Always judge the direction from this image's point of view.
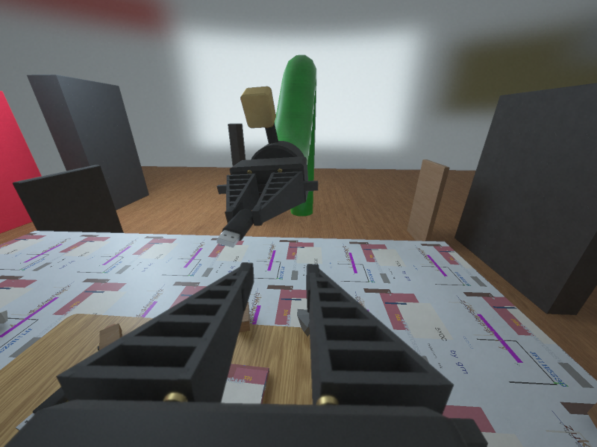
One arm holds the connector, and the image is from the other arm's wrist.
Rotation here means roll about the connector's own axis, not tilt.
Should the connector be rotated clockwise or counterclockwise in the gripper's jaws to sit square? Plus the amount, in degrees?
counterclockwise, 18.6°
